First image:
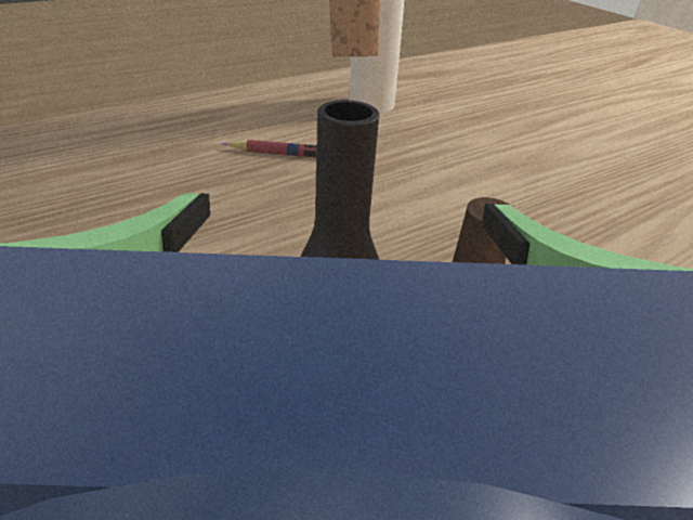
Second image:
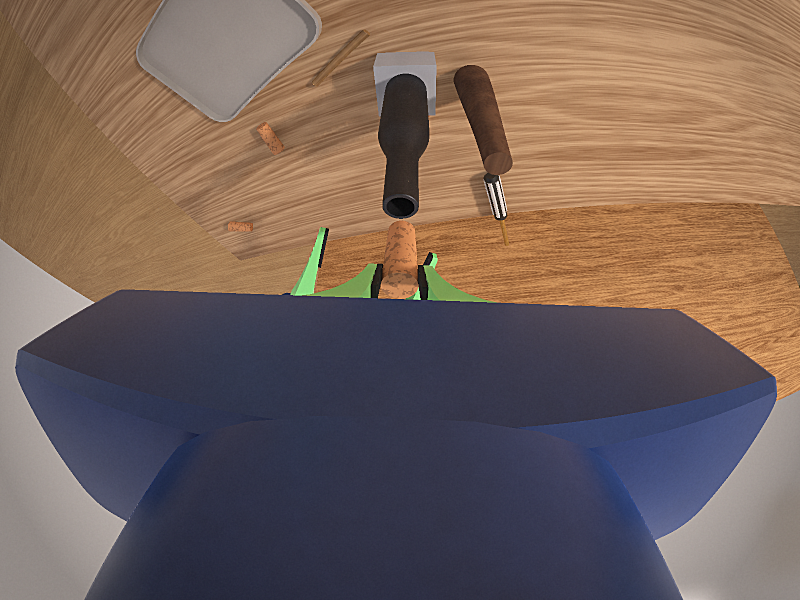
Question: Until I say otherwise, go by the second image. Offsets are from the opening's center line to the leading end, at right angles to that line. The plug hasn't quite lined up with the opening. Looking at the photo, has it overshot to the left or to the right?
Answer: It has overshot to the right.
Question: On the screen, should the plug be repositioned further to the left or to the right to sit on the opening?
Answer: It should be repositioned further to the left.
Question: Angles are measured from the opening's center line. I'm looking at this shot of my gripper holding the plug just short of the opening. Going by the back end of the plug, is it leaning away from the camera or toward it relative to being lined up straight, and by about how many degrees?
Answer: Toward the camera, 16°
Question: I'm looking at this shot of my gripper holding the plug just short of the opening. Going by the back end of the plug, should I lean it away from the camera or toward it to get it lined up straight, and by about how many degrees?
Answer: Away from the camera, 16°
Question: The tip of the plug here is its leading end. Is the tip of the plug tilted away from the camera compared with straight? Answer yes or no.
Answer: yes
